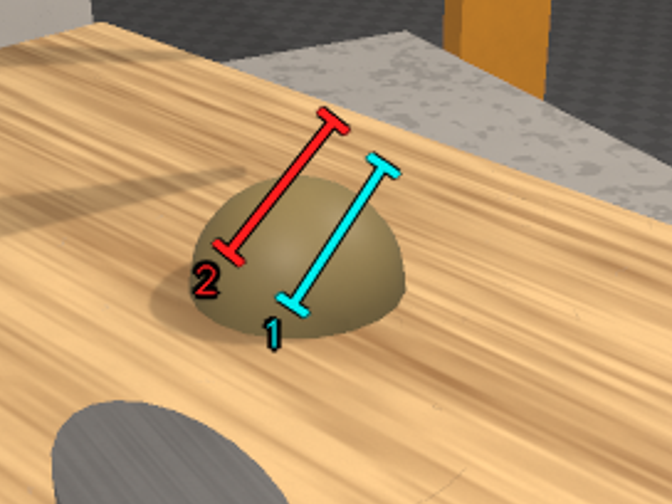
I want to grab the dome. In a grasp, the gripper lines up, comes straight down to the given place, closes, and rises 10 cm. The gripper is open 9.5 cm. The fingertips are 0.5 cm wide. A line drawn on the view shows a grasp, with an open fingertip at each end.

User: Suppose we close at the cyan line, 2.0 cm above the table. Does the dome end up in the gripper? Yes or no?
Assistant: No
